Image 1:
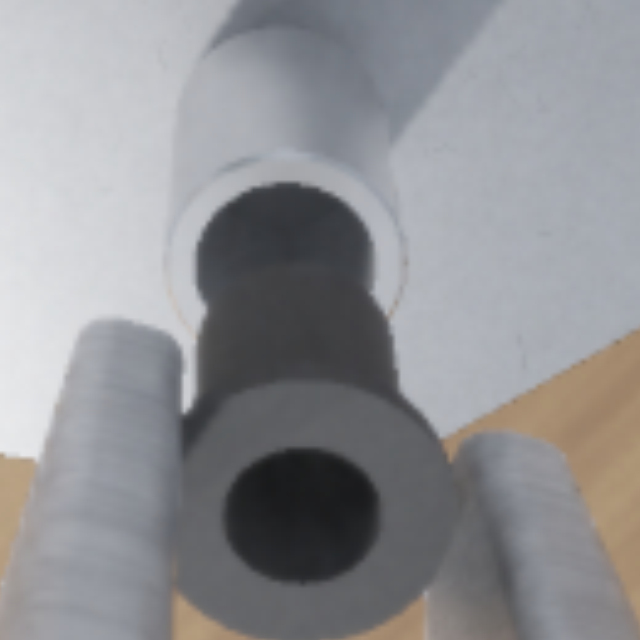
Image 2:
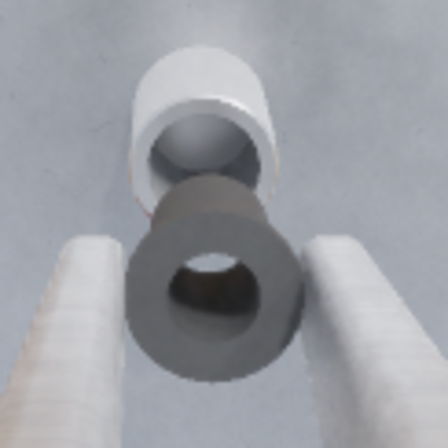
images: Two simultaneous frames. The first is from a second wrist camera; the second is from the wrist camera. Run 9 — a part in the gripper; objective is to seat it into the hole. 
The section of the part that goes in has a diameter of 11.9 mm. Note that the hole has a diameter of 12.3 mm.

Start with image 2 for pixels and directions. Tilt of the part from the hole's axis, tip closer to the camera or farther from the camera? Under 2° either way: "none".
none

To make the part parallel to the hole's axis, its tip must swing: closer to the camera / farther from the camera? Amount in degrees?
0.0°

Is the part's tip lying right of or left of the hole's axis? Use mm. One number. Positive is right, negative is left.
0.2

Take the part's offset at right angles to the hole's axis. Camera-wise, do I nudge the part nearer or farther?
nearer

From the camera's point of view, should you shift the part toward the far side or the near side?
The near side
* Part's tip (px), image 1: x=294, y=353
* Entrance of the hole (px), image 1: x=285, y=267
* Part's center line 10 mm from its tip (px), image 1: x=298, y=433
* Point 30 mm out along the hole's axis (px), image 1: x=294, y=494
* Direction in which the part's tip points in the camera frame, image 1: [0.02, -0.47, 0.88]
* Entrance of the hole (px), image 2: x=203, y=168
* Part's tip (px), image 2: x=209, y=232
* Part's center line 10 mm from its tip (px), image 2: x=211, y=265
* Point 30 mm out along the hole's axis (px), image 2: x=208, y=258
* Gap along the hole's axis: 16.5 mm
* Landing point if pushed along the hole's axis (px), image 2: x=206, y=185
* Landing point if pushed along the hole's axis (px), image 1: x=289, y=241
